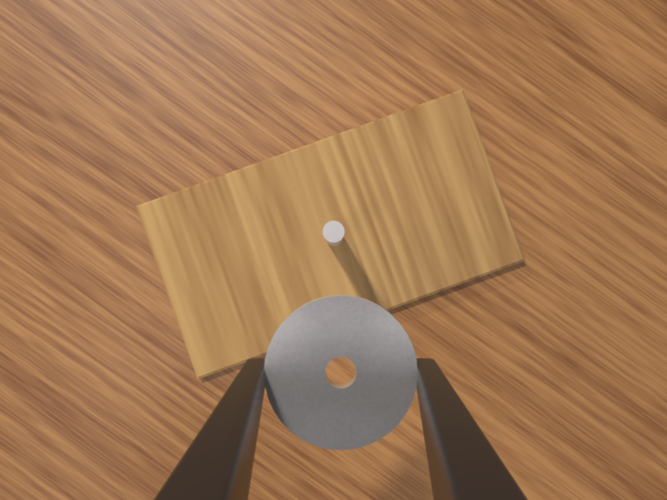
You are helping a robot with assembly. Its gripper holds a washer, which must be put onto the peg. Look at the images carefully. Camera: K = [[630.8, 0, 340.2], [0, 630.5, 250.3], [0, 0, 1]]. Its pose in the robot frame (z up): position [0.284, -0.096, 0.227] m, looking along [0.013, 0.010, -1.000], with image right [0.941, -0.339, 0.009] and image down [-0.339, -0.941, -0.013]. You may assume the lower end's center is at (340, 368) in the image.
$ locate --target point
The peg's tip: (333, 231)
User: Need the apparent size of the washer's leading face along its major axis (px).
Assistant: 149 px
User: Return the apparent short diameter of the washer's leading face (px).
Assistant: 147 px
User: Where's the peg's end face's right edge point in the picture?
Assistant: (344, 231)
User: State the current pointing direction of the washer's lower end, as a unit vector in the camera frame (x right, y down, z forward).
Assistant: [0.00, 0.02, 1.00]
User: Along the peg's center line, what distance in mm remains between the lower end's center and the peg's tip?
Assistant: Unclear from nearly end-on: about 35 to 54 mm. A look from the side would help.
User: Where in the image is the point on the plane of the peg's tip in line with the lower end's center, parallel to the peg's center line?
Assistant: (339, 344)
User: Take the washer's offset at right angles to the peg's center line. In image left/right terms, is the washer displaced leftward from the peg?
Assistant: No
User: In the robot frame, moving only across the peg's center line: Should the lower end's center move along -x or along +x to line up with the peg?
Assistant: +x
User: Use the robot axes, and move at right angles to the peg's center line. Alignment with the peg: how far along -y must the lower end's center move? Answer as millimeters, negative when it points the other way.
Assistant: -30
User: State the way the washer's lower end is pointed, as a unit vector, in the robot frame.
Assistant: [0.01, -0.01, -1.00]
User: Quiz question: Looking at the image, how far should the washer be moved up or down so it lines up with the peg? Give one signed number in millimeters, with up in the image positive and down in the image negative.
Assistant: +31 mm
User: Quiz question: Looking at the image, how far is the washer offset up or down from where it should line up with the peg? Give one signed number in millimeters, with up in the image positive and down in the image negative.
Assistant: -31 mm
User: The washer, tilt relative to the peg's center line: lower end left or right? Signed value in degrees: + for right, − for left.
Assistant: 0
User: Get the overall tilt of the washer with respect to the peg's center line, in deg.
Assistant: 1°
